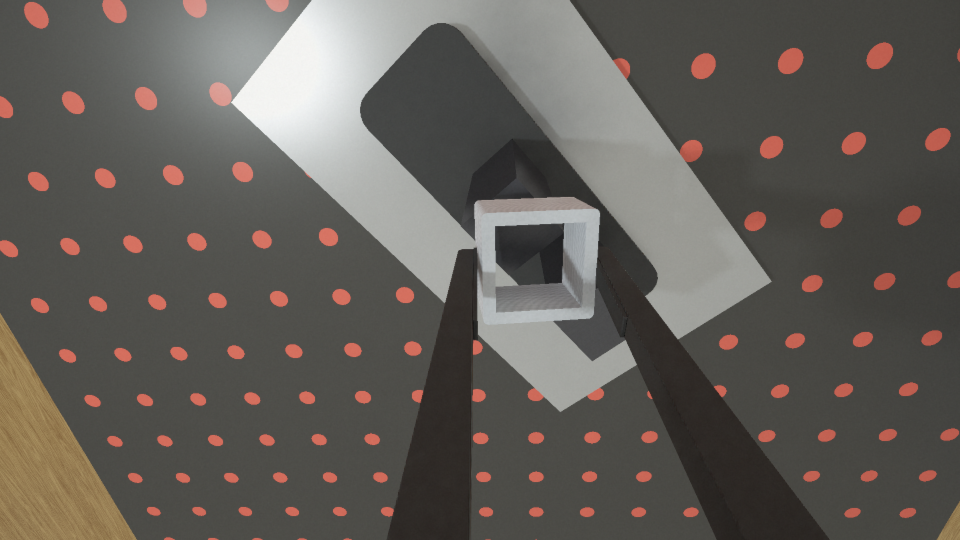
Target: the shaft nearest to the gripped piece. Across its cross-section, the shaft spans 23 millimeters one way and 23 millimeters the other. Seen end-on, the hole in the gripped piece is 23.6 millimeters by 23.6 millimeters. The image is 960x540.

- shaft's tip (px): (512, 229)
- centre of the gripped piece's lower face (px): (525, 248)
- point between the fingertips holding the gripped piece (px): (532, 254)
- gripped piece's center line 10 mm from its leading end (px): (532, 257)
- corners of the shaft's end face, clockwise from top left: (460, 226), (516, 177), (564, 232), (508, 275)
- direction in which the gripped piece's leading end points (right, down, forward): [-0.10, -0.31, 0.95]
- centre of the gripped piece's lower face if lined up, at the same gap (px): (512, 236)
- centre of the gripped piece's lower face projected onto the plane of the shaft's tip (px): (524, 240)

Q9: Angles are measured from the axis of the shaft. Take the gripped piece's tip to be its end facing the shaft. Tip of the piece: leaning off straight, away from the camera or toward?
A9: Away

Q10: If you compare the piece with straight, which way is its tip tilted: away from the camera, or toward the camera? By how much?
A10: Away from the camera, 7 degrees

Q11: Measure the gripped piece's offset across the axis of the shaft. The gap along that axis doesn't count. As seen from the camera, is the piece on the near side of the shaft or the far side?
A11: far

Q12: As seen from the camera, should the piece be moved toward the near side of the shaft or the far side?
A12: near

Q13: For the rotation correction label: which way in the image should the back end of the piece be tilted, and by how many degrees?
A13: Left, 9°

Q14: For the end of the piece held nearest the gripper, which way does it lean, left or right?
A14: right
